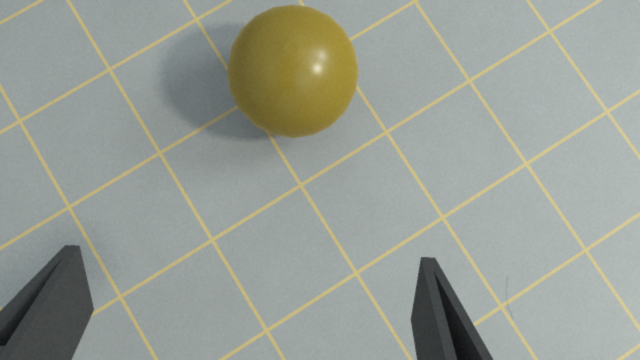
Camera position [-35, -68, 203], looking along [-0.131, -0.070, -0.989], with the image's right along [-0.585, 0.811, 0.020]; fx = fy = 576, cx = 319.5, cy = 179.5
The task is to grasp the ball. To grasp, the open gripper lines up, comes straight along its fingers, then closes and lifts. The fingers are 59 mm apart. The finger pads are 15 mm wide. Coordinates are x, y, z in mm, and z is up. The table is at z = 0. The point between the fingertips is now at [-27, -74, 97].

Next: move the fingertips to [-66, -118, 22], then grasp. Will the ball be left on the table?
Yes

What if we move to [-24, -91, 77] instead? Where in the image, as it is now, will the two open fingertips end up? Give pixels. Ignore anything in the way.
[54, 240] and [327, 249]

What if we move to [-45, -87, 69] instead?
[141, 179] and [393, 188]
